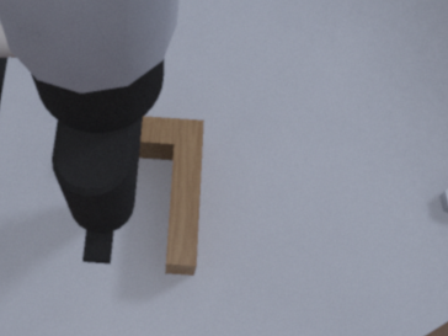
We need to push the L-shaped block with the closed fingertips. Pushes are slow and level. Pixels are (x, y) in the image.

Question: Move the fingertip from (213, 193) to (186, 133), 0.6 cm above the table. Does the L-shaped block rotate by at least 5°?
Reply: Yes
